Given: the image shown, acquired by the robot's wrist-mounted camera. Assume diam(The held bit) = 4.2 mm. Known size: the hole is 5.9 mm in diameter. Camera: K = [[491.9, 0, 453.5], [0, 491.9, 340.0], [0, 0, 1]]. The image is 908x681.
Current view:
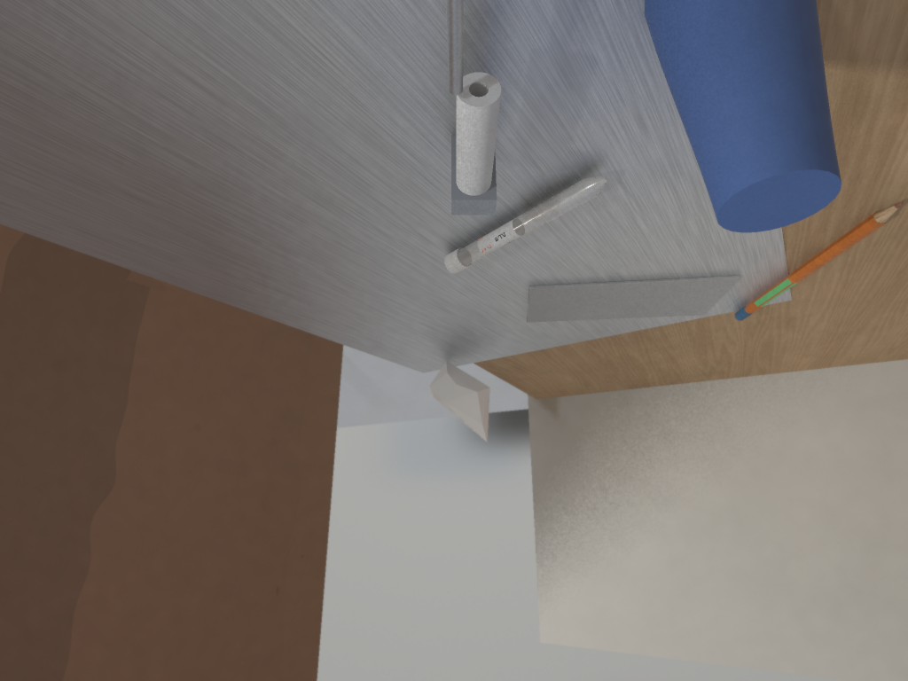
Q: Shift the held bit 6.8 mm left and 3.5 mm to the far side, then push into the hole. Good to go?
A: Not yet. That move goes the wrong way. Move the held bit 6.8 mm right and 3.5 mm to the far side. Then slide it straight in.
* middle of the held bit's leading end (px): (455, 90)
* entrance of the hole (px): (478, 89)
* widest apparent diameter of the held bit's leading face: 11 px
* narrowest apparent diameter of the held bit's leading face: 9 px
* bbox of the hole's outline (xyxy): [469, 81, 488, 96]
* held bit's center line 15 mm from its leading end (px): (455, 44)
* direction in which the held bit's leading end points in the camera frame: [0.01, 0.33, 0.94]
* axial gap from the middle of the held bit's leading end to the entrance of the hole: 2.6 mm
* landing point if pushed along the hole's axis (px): (455, 97)
